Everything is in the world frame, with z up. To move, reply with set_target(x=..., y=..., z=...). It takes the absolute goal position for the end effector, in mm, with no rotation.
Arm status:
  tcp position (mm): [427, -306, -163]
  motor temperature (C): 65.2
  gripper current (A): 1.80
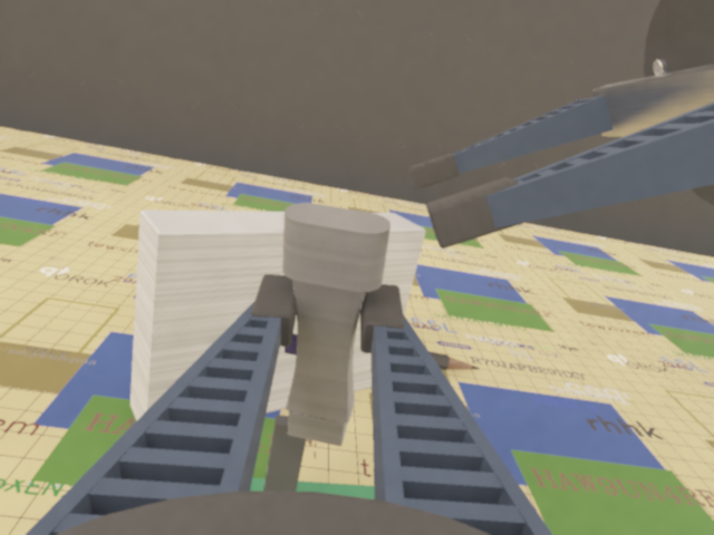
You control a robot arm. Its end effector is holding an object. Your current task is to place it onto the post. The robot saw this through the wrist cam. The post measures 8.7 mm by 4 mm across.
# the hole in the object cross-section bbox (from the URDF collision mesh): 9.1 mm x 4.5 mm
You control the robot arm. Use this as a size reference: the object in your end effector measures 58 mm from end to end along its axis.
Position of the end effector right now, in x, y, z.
[427, -306, -163]

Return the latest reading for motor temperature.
65.2 C

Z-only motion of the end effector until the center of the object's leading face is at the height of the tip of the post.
set_target(x=427, y=-306, z=-165)
